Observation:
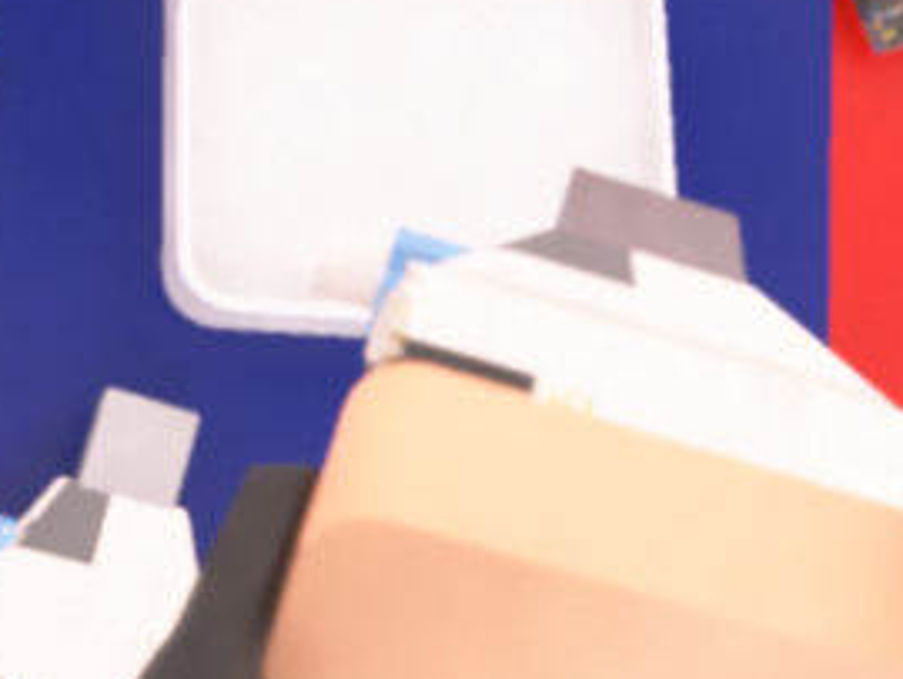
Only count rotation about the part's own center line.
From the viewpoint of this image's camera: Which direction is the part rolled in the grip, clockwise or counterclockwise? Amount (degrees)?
clockwise, 18.7°
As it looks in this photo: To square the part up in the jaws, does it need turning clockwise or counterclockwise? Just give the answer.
counterclockwise
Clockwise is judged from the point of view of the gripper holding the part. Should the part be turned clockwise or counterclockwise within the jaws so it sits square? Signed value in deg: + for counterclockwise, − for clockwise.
18.7
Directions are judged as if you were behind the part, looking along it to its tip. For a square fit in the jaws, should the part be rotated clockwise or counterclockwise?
counterclockwise
